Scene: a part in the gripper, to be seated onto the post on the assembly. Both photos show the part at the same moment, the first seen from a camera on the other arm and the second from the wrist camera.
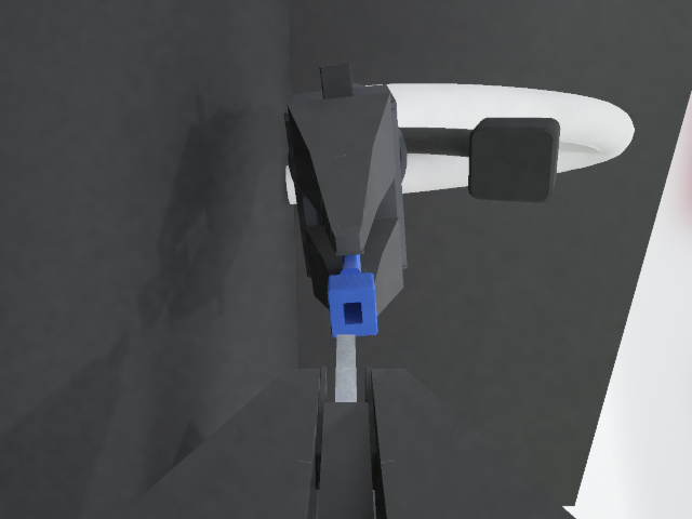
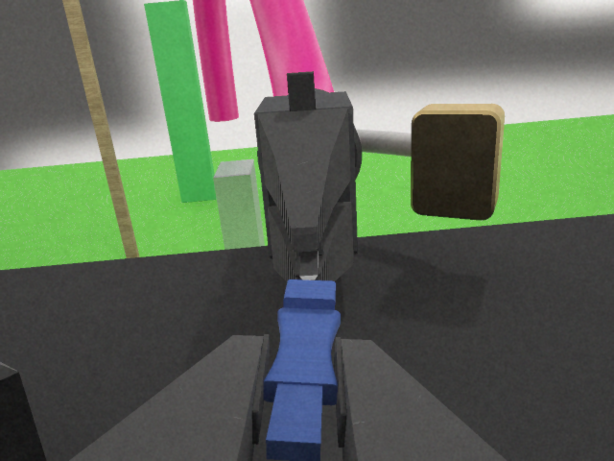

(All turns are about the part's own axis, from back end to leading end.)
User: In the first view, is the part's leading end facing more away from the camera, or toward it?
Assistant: toward

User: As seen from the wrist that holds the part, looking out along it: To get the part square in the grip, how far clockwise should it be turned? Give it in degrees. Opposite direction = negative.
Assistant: 1

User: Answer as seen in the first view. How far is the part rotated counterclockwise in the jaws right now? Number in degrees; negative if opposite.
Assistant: -1

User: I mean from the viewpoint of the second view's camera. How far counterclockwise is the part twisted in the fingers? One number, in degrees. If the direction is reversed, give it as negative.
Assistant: 1
